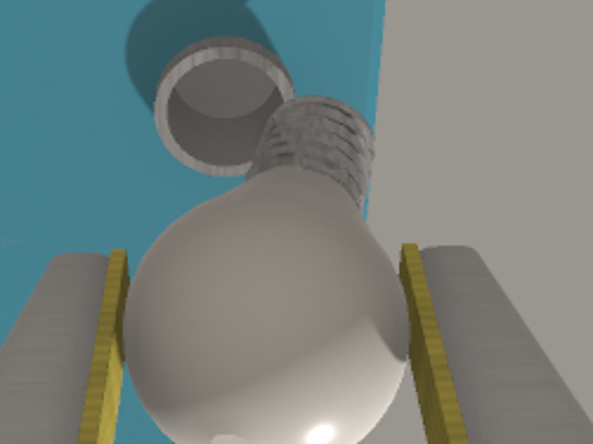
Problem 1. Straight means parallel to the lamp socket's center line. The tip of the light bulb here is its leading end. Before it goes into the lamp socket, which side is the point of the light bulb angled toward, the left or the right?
It's angled toward the right.
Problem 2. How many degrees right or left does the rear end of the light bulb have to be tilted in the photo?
16° right.
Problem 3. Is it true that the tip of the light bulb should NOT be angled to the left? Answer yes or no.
no
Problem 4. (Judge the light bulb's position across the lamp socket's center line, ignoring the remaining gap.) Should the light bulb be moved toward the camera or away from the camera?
toward the camera
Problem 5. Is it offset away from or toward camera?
Away
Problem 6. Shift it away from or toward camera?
Toward
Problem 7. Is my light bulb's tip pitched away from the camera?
No.
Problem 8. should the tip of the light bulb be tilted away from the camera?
yes
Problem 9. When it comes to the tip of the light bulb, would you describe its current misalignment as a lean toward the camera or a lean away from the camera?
Toward
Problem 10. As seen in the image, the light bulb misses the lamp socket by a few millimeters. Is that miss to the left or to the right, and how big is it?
To the right, 9.6 mm
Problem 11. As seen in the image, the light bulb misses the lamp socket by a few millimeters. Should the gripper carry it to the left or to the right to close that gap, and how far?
To the left, 9.6 mm
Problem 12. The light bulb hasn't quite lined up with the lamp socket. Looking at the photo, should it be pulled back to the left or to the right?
It should be pulled back to the left.
